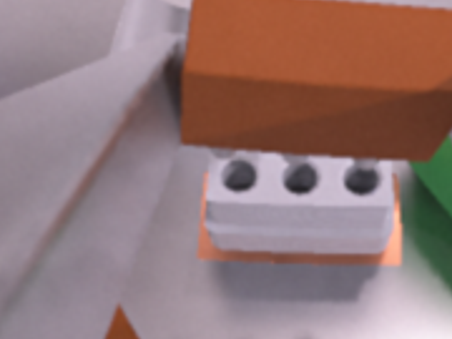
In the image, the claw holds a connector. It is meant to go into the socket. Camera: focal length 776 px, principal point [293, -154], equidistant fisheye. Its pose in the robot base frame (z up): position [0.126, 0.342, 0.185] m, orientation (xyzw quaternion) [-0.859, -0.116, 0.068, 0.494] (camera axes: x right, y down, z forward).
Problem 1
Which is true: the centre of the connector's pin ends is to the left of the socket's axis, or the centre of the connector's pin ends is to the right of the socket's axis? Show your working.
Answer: Leading end at [295, 152], socket at [299, 176]
Gap along the axis ≈ 23.5 mm
Pushed straight in, it lands at [296, 198]
Its miss has a component of 3.9 px to the left
Scale that way ≈ 5.16 px/mm
Offset = 3.9 / 5.16 = 0.8 mm
=> left
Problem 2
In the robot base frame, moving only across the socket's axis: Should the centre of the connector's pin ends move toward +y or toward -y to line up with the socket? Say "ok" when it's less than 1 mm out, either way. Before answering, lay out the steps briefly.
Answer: Move to the right ≈ 0.8 mm, along [0.96, 0.28, 0.01]
Move away from the viewer ≈ 4.6 mm, along [-0.27, 0.93, 0.25]
y: 0.8 × 0.28 + 4.6 × 0.93 = 4.5 mm
=> +y
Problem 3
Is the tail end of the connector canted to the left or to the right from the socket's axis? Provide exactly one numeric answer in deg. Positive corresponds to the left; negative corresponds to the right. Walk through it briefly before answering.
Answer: Leading end at [295, 152]
30 mm back along its center line: [324, 69]
If it were straight, that would be at [293, 67]
The difference has a component of 31.4 px to the right
At about 7.45 px/mm, that's 31.4 / 7.45 = 4.2 mm
Its tail end leans asin(4.2 / 30) = 8° that way, so its leading end points to the left
=> -8
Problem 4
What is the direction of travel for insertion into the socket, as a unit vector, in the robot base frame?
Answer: [-0.06, 0.24, -0.97]
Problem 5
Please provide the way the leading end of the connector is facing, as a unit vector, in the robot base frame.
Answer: [-0.20, 0.21, -0.96]
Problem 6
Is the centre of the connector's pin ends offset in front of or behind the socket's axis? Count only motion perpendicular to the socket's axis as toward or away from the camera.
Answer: in front
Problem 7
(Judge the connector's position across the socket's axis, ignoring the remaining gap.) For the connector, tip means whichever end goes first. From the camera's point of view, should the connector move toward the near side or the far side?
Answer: Toward the far side.
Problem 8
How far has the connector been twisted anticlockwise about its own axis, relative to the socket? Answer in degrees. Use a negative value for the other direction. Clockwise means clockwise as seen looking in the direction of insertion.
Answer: 0
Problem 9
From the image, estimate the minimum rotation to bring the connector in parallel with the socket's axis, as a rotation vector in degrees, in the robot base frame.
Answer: [2, -8, -2]
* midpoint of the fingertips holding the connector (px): [318, 84]
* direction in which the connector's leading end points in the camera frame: [-0.13, 0.70, 0.70]
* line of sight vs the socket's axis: 21°
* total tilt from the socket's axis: 8°
